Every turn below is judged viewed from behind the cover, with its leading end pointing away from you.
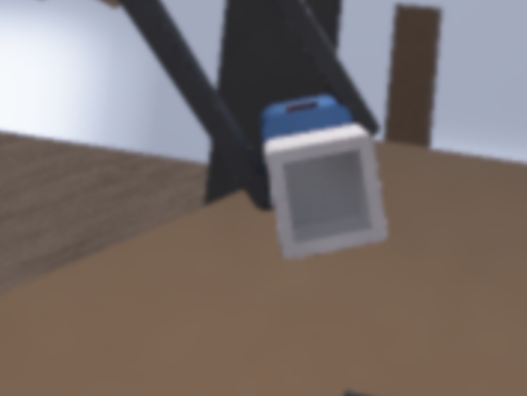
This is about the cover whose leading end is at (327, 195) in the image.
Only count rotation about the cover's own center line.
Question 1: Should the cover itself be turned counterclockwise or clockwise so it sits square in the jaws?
Clockwise

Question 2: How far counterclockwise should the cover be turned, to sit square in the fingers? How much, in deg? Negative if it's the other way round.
-25.9
